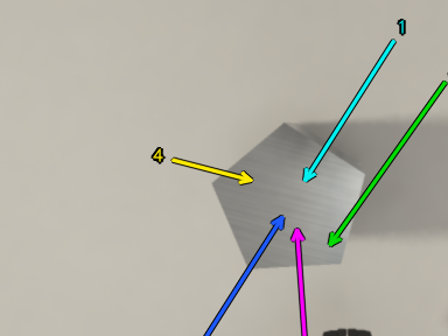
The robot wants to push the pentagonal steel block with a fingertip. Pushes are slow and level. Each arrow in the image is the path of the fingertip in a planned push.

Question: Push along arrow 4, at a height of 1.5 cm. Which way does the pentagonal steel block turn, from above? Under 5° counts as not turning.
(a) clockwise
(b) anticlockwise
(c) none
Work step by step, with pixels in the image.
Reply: The push goes from (173, 160) to (250, 180).
In the image, it goes mostly right.
The center of mass is at (296, 194).
The push's line passes through the center of mass.
Pushing right, through the center of mass, slides it with almost no turn.
Answer: c
